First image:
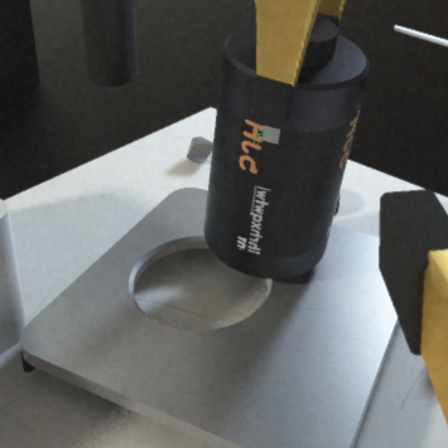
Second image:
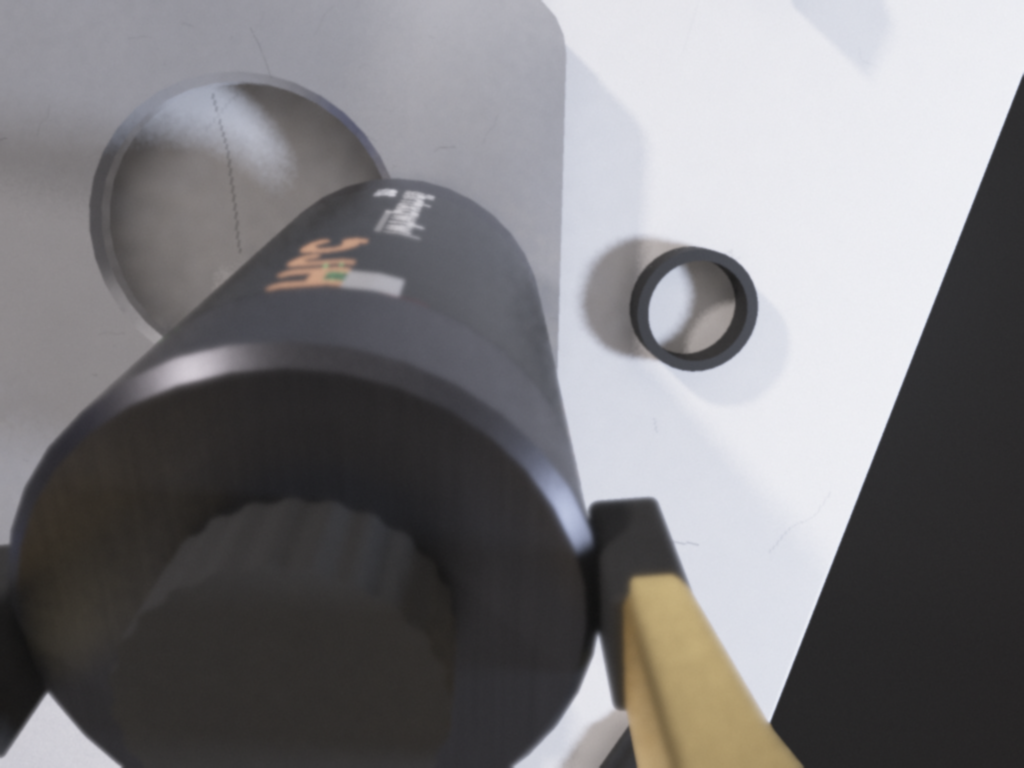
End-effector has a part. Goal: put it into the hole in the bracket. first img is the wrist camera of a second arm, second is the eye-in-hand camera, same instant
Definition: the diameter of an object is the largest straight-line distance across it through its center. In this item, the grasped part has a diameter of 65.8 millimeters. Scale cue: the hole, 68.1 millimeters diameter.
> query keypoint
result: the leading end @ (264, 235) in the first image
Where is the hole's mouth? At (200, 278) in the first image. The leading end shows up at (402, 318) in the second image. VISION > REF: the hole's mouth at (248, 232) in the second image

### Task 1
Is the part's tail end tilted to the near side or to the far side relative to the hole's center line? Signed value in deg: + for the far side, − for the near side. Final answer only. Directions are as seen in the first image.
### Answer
-7

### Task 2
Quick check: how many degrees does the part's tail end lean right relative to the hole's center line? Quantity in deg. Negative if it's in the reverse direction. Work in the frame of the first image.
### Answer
+6

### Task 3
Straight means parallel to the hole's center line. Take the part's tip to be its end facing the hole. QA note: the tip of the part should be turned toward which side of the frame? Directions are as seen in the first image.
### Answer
Right

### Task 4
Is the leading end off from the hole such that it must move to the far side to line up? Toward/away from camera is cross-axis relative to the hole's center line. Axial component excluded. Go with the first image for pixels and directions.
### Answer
no

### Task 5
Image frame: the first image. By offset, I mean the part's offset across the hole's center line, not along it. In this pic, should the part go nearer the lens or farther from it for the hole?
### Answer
Nearer

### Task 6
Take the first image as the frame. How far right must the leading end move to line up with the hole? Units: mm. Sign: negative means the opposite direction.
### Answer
-33.0

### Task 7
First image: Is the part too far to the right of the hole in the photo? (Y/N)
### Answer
Y
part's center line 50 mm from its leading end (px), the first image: (277, 160)
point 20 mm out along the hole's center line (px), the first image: (200, 245)
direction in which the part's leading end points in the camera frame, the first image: [-0.11, 0.86, 0.51]
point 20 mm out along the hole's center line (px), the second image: (228, 239)
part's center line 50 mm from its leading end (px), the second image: (376, 404)
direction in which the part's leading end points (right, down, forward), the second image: [-0.04, -0.37, 0.93]
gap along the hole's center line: 9.1 mm
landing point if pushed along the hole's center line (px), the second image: (403, 312)
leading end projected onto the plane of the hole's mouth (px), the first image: (264, 249)
